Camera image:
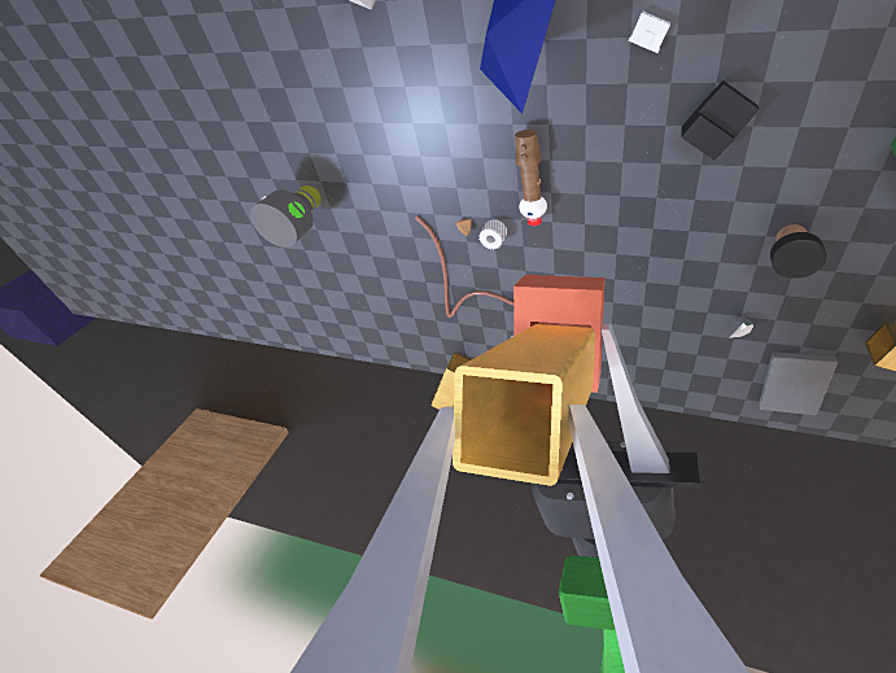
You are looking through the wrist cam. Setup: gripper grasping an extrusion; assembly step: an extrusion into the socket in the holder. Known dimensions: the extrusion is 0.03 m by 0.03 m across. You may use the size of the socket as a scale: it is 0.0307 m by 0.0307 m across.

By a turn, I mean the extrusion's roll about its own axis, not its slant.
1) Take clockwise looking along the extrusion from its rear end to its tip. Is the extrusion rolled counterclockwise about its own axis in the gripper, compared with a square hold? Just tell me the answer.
no

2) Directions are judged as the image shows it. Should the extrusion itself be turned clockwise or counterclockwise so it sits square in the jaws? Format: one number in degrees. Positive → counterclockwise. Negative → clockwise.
+3
